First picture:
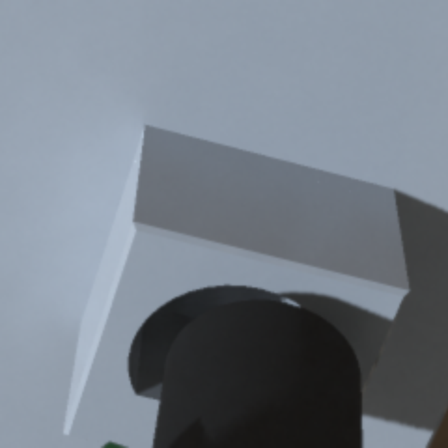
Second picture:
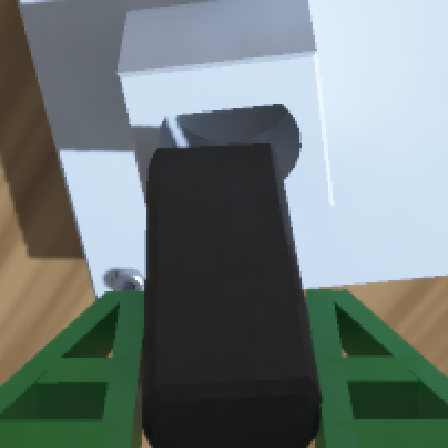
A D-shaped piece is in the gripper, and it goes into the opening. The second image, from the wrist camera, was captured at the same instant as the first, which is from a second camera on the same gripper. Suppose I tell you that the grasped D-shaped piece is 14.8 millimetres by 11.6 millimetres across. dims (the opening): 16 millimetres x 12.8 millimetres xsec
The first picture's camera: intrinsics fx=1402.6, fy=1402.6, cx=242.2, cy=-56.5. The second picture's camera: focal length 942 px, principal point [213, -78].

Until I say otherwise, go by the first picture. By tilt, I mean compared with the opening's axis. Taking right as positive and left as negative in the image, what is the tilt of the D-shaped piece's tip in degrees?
3.1°

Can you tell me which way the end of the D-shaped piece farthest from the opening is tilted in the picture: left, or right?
Left

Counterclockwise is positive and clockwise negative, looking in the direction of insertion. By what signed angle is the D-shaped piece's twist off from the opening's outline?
-7.1°

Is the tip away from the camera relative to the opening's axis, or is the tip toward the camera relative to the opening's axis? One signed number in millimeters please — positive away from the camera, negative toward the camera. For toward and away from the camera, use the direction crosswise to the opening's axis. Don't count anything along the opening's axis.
-1.4

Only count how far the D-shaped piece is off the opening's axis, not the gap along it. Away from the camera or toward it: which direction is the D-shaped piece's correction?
Away from the camera.
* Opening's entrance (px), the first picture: [231, 367]
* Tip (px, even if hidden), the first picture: [263, 371]
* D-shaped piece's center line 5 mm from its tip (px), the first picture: [259, 418]
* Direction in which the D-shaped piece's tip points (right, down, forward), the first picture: [0.06, -0.41, 0.91]
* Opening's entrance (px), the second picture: [229, 144]
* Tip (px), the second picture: [214, 171]
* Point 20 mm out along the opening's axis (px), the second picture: [231, 282]
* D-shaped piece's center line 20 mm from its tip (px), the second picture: [225, 314]
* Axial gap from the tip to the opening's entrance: 1.9 mm
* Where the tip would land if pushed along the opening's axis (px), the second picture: [214, 160]
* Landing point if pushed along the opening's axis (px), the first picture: [262, 354]
